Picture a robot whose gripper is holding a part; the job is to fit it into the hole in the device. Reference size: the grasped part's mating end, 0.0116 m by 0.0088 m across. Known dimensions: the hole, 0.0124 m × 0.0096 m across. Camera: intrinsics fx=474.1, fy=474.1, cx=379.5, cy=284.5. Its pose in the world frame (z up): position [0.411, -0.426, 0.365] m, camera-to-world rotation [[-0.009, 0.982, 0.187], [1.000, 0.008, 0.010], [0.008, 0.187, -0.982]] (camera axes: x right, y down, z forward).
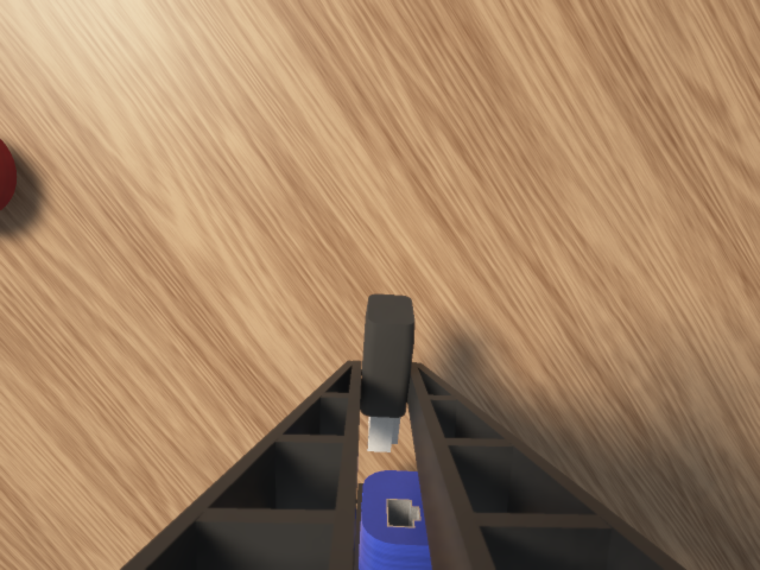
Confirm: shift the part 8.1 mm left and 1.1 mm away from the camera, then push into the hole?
No. That move goes the wrong way. Swing the part's tail end 15 degrees away from the camera, pivoting on its tip. Move the part 8.1 mm right and 1.1 mm away from the camera. Then guide it straight in.
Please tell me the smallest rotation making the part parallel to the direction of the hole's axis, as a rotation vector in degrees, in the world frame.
[-1, -15, 0]
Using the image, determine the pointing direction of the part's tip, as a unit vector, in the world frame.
[0.96, -0.06, -0.27]
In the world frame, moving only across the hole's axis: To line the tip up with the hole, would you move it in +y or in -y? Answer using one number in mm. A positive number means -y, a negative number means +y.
-8.2
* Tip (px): (378, 437)
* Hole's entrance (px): (400, 512)
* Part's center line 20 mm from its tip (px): (383, 384)
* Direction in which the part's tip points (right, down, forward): [-0.07, 0.89, 0.44]
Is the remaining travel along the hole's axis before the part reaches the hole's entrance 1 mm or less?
No
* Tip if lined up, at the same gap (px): (405, 438)
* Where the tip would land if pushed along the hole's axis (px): (373, 512)
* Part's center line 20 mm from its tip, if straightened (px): (383, 375)
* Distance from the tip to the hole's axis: 8.2 mm
